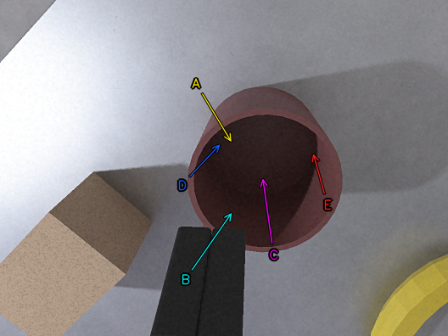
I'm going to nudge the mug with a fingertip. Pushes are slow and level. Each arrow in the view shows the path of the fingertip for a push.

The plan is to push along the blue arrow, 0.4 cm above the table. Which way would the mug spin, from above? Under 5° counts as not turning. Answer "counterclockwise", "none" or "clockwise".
clockwise
